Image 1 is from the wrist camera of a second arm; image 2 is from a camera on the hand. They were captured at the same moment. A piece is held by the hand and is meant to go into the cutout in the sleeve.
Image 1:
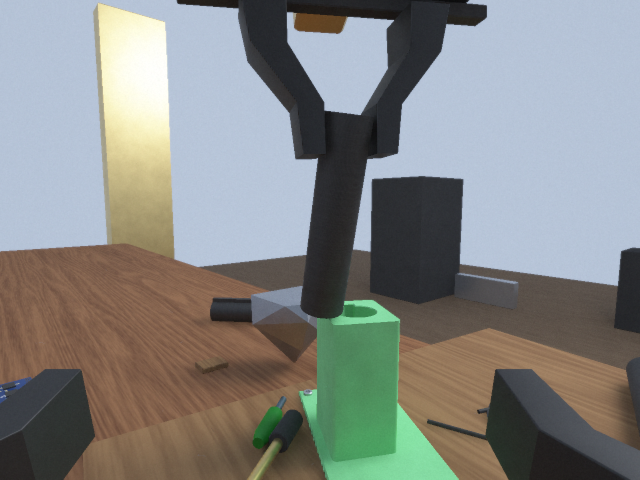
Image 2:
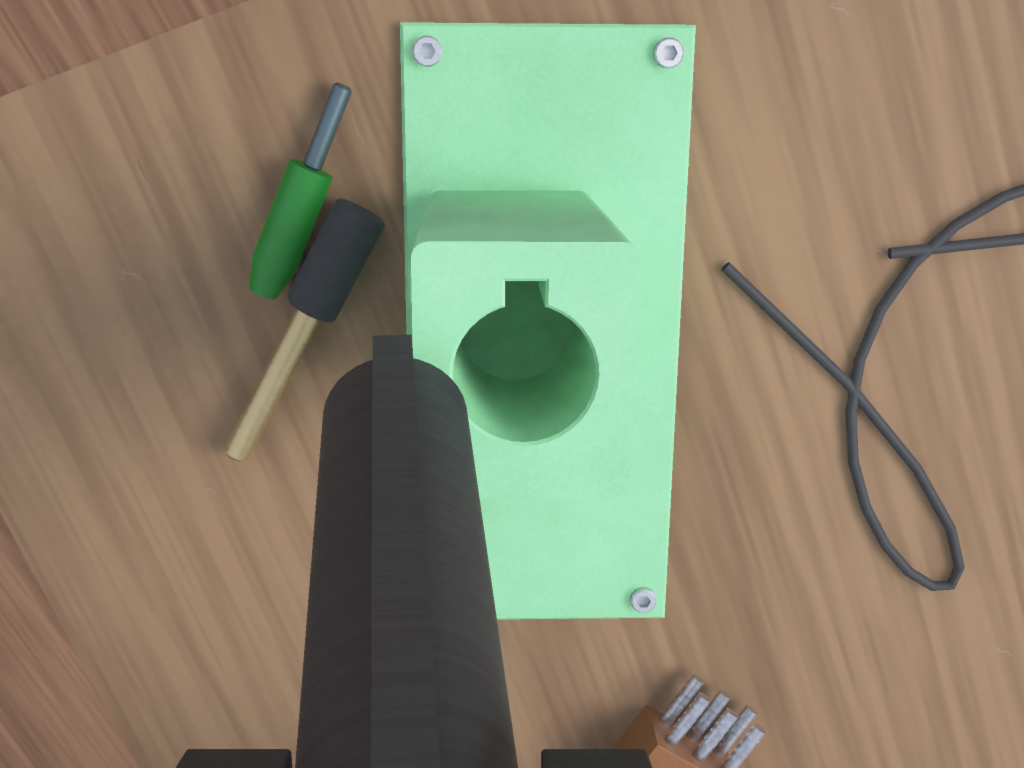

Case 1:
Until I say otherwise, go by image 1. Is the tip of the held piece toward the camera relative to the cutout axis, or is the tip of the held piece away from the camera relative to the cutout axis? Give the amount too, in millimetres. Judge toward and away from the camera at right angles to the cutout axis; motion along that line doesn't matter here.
toward, 10.6 mm

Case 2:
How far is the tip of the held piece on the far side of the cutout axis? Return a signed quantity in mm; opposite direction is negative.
-10.6

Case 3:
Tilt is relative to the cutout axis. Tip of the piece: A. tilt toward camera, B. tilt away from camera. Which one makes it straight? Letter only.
A

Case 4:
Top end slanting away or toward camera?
toward

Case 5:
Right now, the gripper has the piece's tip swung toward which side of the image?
Left

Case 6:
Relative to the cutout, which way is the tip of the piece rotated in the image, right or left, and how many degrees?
Left, 8 degrees
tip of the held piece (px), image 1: [321, 307]
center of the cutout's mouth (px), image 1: [355, 311]
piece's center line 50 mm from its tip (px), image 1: [335, 211]
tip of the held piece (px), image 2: [395, 420]
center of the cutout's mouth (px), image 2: [524, 375]
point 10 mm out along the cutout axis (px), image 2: [527, 393]
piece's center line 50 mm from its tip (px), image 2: [403, 651]
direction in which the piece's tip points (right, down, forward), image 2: [-0.11, -0.50, 0.86]
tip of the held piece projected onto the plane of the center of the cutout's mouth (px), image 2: [397, 410]
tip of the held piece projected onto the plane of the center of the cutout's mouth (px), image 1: [321, 316]

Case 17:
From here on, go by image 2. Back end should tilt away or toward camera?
toward
